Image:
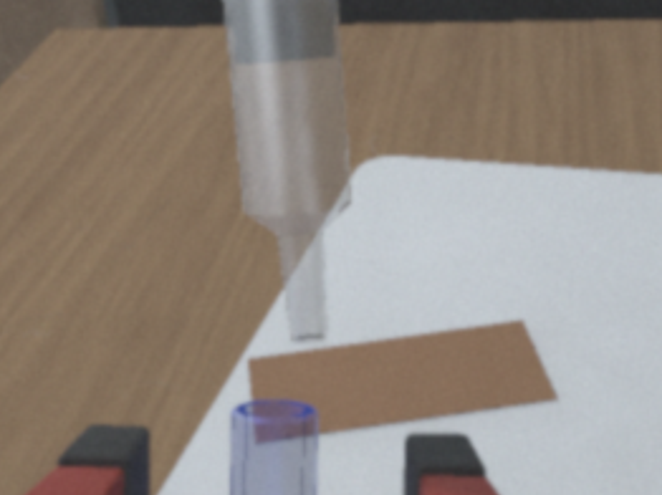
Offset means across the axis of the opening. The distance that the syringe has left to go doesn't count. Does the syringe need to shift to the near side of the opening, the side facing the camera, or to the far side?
near
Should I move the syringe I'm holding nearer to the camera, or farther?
I should move it nearer.
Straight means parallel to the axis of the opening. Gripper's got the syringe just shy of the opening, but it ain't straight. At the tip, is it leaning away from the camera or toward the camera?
Away
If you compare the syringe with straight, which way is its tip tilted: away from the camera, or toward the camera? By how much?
Away from the camera, 4 degrees
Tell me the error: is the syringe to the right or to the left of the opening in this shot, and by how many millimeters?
To the right, 4 millimeters
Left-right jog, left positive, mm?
4 mm
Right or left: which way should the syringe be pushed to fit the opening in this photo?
It should be pushed to the left.
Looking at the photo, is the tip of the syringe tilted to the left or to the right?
To the right.
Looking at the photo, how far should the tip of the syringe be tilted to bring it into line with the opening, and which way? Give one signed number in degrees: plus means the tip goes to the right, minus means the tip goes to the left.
-6°
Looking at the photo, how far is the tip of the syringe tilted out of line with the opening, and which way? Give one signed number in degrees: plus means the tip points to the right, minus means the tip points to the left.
6°
